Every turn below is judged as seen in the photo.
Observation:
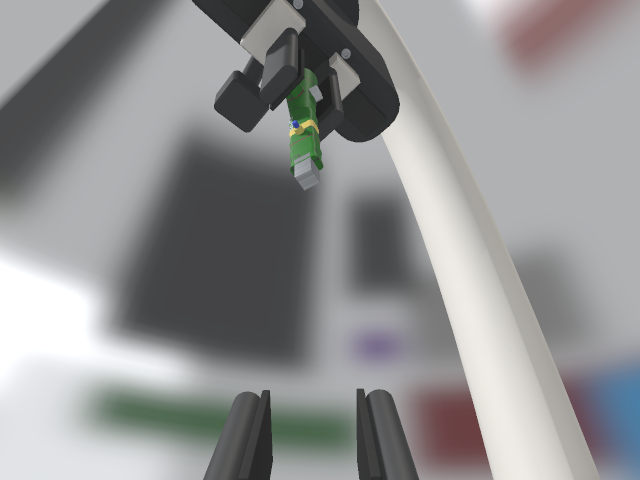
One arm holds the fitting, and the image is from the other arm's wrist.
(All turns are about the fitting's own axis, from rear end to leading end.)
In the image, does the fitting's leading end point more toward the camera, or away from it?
Toward
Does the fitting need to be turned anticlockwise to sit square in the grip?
Yes
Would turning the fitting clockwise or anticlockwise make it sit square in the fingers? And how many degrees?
Anticlockwise, 17°
